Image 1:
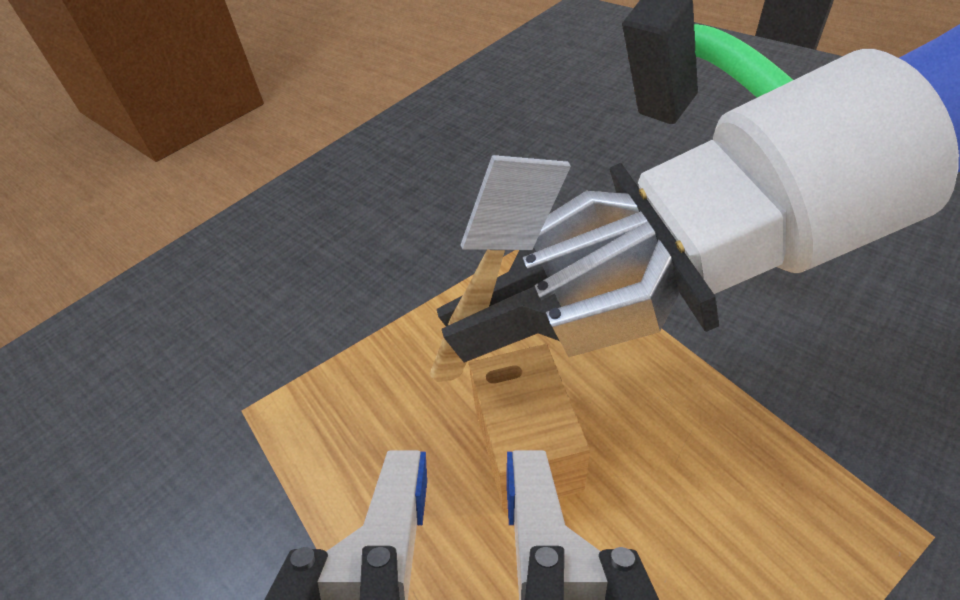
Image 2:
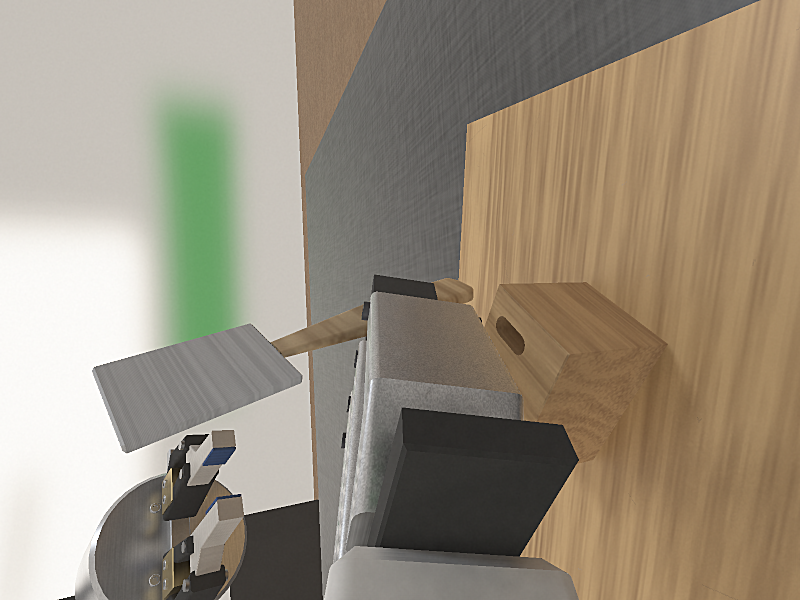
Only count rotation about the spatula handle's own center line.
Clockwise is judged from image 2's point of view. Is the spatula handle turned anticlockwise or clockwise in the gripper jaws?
anticlockwise

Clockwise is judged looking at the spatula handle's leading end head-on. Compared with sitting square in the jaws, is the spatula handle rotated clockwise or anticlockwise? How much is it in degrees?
5.6° clockwise
